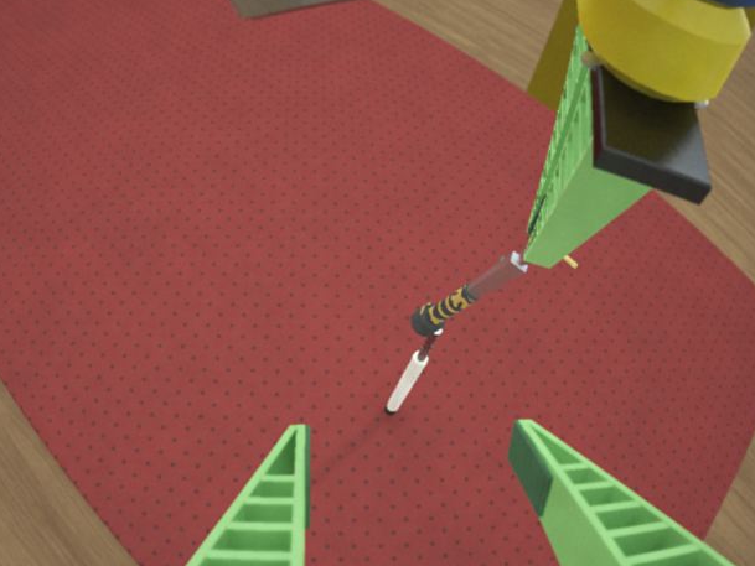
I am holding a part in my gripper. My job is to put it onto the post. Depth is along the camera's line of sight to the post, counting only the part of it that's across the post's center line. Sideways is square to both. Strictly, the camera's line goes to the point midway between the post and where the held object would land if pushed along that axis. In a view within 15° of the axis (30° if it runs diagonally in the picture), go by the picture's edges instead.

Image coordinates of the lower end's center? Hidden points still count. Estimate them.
[422, 323]

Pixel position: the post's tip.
[436, 329]

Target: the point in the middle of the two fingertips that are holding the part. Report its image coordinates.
[538, 246]

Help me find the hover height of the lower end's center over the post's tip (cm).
0.21 cm

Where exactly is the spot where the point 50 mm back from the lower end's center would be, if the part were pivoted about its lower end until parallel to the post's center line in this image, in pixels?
[449, 269]

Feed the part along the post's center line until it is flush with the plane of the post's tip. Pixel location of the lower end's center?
[421, 325]
